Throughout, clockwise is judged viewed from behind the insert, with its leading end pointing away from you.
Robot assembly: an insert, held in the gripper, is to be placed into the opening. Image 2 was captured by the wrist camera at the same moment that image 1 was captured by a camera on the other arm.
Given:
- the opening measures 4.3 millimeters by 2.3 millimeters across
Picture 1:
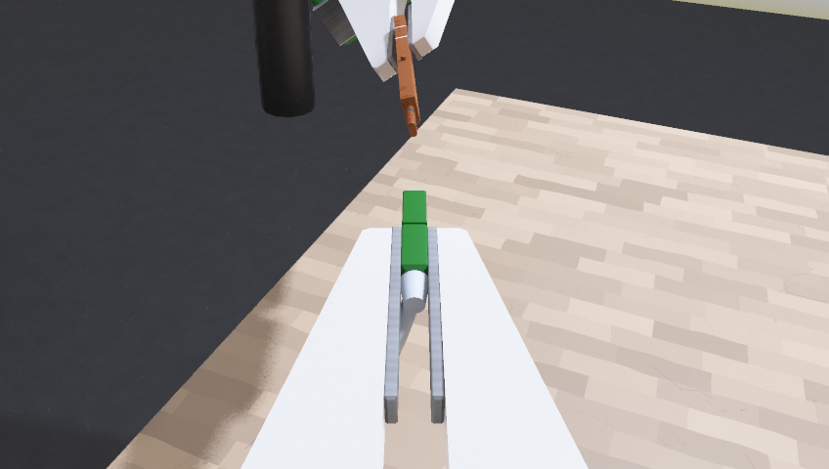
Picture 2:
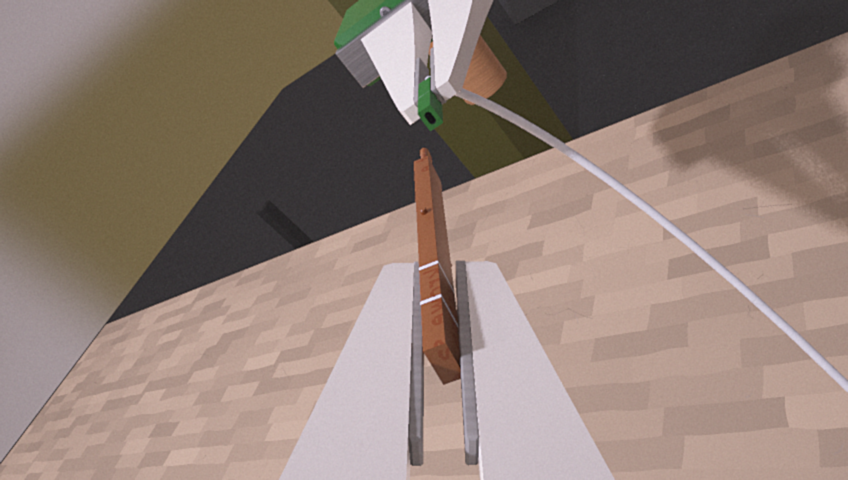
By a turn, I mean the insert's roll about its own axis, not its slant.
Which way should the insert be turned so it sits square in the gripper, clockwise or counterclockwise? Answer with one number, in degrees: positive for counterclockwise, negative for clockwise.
-22

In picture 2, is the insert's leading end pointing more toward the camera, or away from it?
Away

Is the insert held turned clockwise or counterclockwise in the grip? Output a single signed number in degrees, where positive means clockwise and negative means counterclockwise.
-22
